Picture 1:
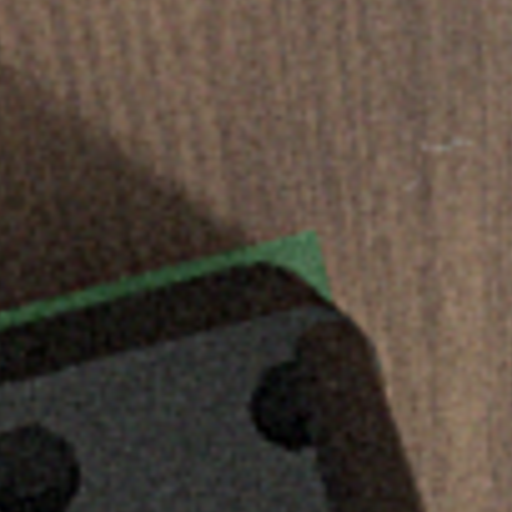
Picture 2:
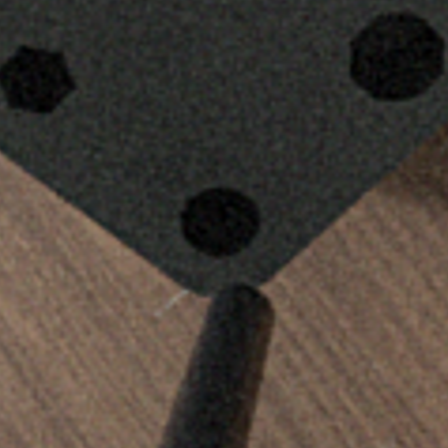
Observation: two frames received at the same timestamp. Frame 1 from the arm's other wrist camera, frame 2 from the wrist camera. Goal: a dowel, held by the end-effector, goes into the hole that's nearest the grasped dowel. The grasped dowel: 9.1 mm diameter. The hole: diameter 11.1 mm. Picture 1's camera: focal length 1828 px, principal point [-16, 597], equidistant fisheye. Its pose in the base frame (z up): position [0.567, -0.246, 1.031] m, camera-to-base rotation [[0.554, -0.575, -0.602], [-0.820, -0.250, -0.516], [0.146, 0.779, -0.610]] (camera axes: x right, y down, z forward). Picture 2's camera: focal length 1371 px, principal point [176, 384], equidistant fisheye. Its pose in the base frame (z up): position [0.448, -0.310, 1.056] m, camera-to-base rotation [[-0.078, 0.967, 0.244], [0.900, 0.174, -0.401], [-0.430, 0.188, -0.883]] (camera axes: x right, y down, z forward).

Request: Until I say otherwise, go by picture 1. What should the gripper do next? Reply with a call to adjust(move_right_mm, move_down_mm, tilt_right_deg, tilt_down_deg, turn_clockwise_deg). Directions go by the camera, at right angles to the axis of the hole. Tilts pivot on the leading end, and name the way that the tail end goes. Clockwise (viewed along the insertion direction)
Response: adjust(-2.3, 8.3, 1, -17, 0)
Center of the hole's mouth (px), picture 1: [294, 405]
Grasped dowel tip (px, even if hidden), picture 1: [330, 352]
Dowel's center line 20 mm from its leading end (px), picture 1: [356, 438]
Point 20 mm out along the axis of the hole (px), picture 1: [322, 442]
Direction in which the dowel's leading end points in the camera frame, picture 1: [0.03, -0.56, 0.83]
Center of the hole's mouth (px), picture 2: [220, 222]
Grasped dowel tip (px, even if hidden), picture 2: [241, 314]
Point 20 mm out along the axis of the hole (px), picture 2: [225, 306]
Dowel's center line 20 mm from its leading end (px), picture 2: [224, 371]
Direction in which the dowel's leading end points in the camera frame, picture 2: [0.14, -0.38, 0.91]
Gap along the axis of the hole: 10.0 mm
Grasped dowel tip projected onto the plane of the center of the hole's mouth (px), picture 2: [237, 273]
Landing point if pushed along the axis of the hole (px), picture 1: [316, 337]
